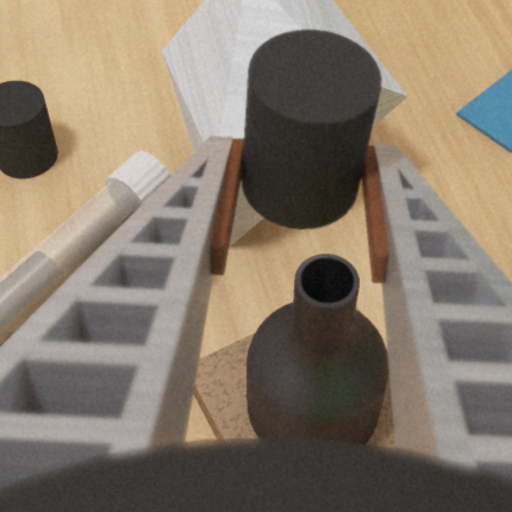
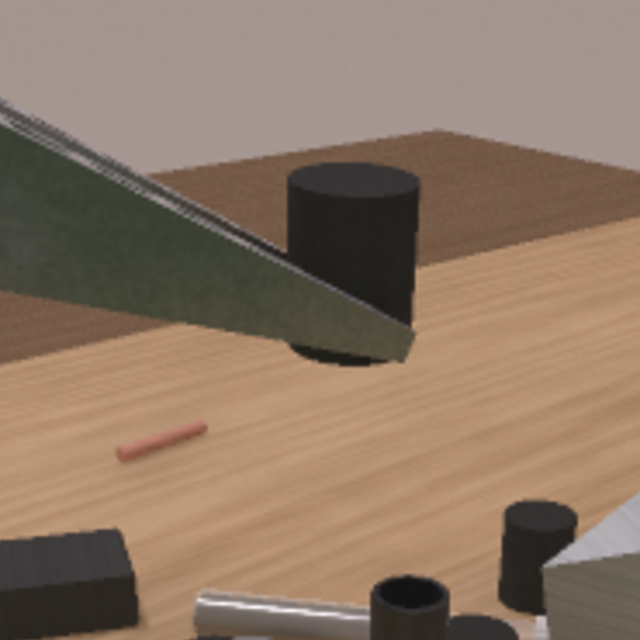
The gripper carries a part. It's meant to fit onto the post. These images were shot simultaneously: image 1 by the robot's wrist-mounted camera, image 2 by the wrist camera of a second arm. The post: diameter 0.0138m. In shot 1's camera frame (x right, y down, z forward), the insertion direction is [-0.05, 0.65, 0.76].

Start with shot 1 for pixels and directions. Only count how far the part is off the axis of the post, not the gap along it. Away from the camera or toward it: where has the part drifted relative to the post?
Toward it

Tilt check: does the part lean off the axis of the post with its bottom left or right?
Left

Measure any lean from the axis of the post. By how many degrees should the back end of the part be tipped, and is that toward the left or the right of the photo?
2.9°, toward the left.
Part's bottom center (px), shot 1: (299, 183)
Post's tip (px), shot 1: (327, 280)
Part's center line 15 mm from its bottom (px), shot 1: (308, 122)
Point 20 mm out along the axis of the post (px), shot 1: (333, 223)
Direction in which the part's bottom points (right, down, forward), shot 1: [-0.10, 0.65, 0.76]
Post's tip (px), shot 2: (410, 592)
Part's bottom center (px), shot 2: (349, 343)
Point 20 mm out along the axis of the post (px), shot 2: (414, 486)
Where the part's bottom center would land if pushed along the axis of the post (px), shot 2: (346, 584)
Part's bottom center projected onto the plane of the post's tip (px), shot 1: (291, 315)
